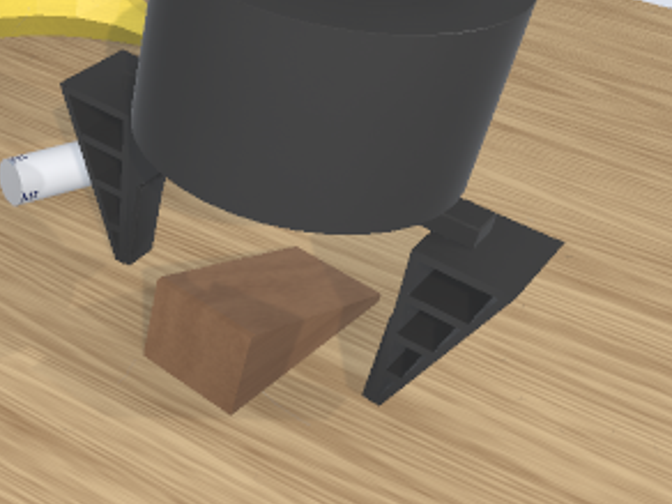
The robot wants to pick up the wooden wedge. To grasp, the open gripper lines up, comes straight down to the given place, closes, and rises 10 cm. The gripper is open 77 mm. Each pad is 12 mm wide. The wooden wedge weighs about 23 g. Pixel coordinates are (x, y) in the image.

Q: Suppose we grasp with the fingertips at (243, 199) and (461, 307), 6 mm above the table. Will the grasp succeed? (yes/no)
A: no
